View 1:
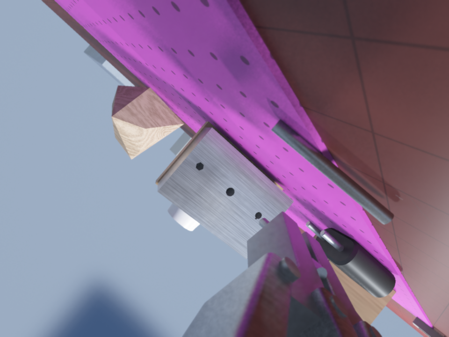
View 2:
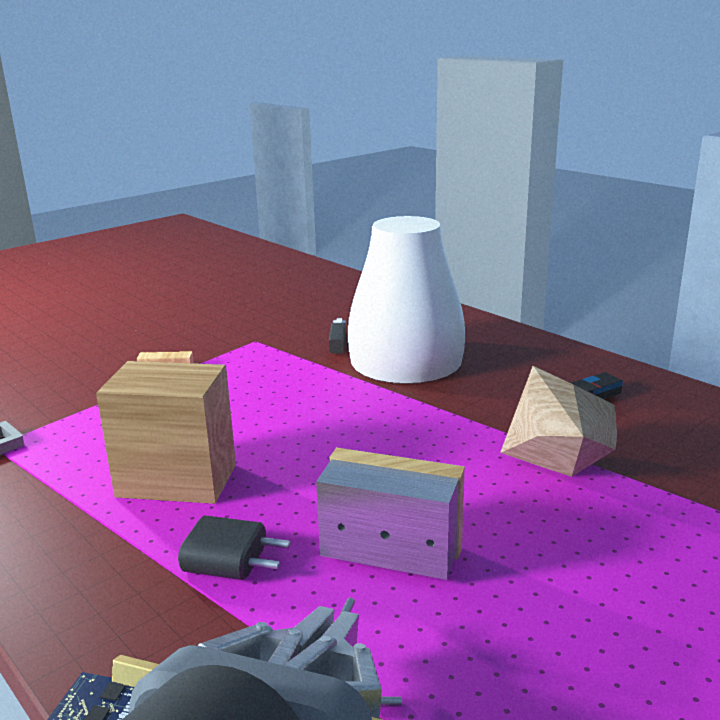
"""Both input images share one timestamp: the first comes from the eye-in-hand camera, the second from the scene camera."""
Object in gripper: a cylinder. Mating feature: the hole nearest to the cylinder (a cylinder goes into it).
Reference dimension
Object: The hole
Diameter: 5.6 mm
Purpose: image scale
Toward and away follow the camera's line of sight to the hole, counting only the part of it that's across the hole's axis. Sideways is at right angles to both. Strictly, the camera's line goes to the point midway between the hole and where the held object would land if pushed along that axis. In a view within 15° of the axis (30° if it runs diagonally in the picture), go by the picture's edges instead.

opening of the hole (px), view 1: (230, 191)
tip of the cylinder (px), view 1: (263, 222)
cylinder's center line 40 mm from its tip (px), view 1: (314, 269)
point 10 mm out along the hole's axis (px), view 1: (234, 195)
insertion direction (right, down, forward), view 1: [-0.23, -0.14, 0.96]
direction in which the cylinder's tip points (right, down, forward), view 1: [-0.23, -0.14, 0.96]
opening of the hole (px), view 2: (385, 534)
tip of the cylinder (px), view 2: (351, 601)
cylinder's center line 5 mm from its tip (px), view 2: (347, 607)
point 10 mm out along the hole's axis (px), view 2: (379, 545)
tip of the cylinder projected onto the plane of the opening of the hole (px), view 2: (383, 534)
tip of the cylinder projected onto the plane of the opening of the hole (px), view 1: (230, 192)
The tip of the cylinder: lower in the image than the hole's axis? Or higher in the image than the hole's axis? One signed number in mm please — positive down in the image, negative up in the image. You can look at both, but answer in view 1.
0.6
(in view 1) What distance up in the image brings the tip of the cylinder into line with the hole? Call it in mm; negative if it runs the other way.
0.6
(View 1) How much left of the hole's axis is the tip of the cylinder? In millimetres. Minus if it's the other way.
-0.4
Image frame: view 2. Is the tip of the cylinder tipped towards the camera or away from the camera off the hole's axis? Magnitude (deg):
0.0 degrees
